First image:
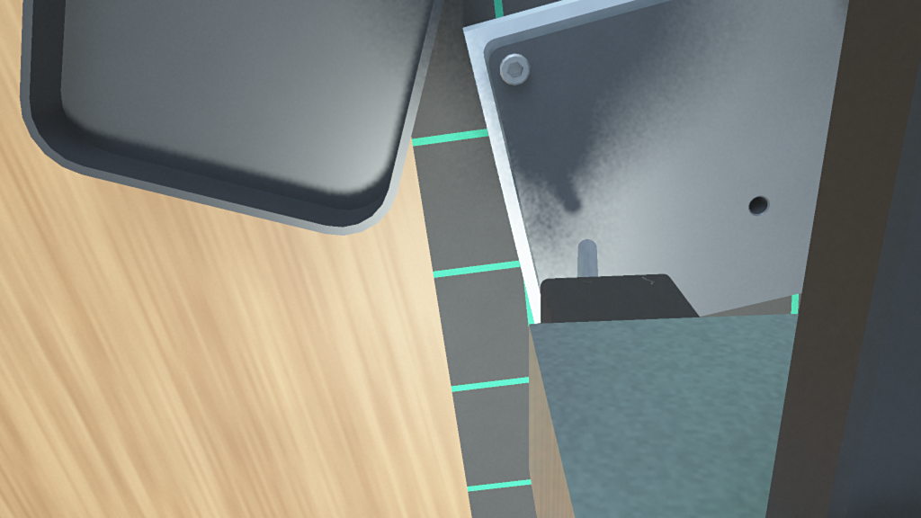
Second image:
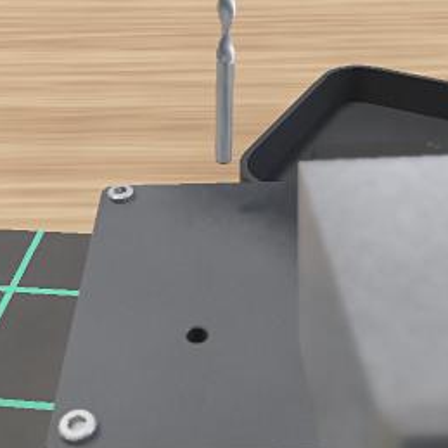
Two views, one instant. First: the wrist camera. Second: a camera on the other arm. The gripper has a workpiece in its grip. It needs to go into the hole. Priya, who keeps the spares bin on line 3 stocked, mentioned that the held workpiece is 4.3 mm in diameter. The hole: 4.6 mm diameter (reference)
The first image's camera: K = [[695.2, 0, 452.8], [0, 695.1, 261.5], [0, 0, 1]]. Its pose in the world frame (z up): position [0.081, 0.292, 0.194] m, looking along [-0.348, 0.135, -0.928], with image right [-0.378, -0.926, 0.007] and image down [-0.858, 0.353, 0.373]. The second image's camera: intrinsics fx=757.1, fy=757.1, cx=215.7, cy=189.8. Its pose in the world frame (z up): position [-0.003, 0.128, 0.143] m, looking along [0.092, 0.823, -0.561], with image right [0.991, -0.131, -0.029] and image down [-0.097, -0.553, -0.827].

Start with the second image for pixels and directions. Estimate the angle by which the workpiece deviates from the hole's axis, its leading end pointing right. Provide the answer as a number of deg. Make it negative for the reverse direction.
-3
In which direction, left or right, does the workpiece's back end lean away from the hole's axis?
Right
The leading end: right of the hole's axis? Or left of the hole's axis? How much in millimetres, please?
Right, 7 mm
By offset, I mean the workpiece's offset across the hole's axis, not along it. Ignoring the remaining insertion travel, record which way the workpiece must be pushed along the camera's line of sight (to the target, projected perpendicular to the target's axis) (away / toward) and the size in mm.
Toward, 44 mm
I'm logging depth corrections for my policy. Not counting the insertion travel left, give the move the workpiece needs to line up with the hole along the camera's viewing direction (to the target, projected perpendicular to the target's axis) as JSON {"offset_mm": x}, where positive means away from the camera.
{"offset_mm": -44}
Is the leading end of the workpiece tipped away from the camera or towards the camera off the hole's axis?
Towards
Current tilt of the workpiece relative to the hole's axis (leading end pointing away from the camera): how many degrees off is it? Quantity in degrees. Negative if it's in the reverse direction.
-10
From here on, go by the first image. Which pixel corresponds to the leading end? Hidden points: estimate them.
[587, 247]
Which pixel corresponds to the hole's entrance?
[759, 205]
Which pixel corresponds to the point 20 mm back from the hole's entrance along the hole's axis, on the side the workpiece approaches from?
[797, 233]
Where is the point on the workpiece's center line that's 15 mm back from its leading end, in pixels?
[587, 272]
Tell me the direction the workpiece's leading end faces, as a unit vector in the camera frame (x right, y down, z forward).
[0.17, -0.37, 0.91]
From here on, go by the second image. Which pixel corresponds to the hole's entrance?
[197, 334]
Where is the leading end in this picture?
[223, 161]
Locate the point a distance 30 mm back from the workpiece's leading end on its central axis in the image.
[225, 39]
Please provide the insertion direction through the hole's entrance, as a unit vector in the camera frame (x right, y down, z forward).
[0.03, 0.83, 0.56]
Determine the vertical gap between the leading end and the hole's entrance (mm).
14 mm
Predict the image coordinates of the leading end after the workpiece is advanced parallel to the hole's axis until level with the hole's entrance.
[224, 208]
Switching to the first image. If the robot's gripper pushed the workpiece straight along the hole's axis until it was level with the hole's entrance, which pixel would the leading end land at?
[576, 227]
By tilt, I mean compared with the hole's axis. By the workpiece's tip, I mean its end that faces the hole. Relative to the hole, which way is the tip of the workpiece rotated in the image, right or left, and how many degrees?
Right, 10 degrees
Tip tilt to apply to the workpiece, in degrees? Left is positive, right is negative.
+10°
